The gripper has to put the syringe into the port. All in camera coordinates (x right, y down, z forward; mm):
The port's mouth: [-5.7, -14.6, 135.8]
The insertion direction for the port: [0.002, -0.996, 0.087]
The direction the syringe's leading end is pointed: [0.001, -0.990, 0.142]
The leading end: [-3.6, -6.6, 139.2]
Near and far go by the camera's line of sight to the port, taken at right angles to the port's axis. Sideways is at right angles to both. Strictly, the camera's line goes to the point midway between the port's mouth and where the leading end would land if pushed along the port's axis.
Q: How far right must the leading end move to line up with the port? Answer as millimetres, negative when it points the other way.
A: -2.3
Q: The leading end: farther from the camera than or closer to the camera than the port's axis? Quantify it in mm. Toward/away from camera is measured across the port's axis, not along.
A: 4.0 mm farther
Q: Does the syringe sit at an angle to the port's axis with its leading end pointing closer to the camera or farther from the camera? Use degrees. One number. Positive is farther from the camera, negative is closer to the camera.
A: 3
